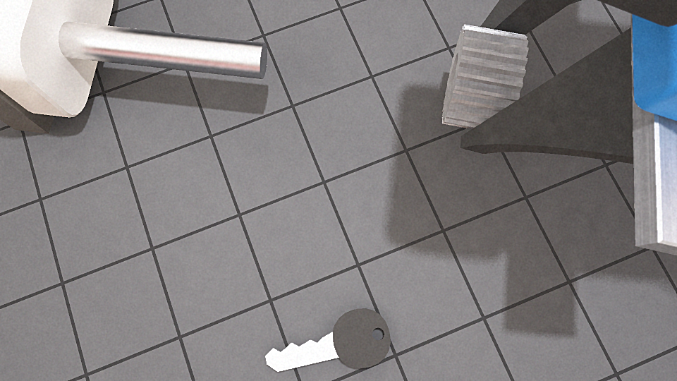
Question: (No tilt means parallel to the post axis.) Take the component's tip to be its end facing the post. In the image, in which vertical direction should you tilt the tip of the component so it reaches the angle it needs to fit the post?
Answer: Down
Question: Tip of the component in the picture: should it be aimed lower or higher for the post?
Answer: lower
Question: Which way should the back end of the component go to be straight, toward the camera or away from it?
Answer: Away from the camera, by 2°.
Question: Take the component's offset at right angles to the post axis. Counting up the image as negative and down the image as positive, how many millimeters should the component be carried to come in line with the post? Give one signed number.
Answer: +2.1 mm
